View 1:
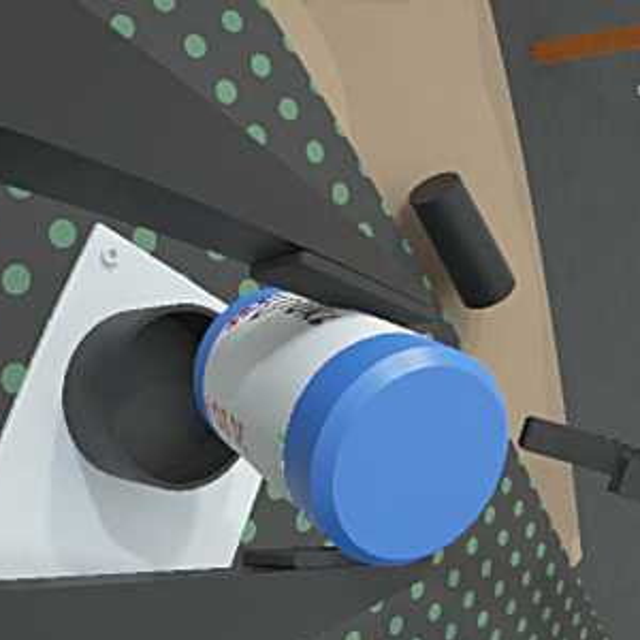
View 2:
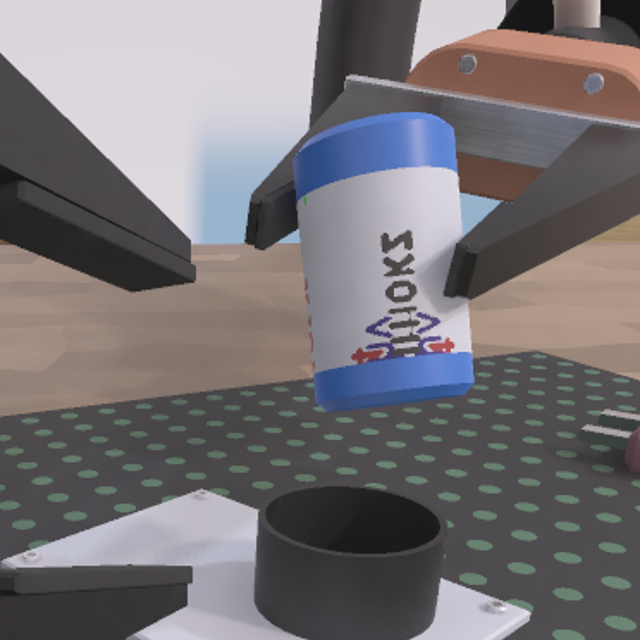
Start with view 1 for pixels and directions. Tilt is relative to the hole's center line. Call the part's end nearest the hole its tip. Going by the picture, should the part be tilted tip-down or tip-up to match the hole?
tip-down

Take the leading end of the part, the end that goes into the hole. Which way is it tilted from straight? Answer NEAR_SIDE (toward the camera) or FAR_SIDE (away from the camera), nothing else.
FAR_SIDE

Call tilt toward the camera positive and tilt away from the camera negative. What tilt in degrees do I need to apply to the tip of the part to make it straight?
+15.3°

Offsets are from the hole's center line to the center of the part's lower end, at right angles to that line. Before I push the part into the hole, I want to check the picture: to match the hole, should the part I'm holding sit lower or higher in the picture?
lower

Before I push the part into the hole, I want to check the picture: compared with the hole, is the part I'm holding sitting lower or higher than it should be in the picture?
higher

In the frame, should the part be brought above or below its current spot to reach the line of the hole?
Below
